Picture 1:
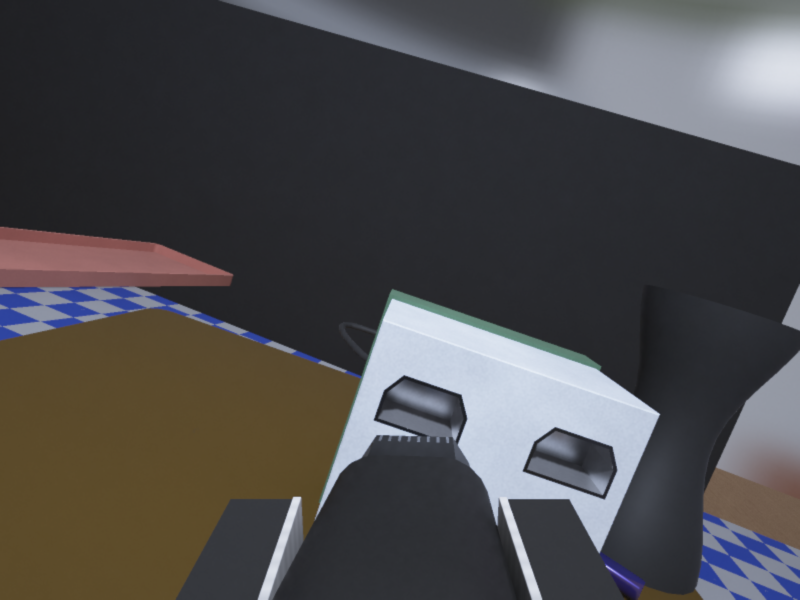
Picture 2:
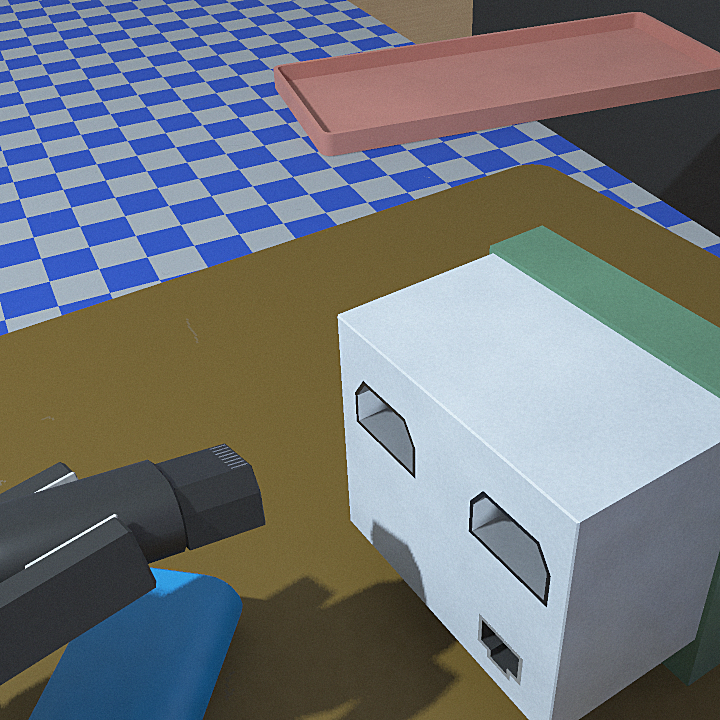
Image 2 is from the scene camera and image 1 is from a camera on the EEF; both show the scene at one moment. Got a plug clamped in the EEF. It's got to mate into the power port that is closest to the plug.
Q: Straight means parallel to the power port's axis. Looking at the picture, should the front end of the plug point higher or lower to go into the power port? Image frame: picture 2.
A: higher
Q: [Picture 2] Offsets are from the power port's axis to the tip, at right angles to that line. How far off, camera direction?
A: 1.6 mm too far from the camera.
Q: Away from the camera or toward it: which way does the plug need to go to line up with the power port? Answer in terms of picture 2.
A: toward
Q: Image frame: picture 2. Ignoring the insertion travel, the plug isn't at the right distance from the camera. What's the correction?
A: Bring it closer to the camera.
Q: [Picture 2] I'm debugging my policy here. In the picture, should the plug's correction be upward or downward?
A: Downward
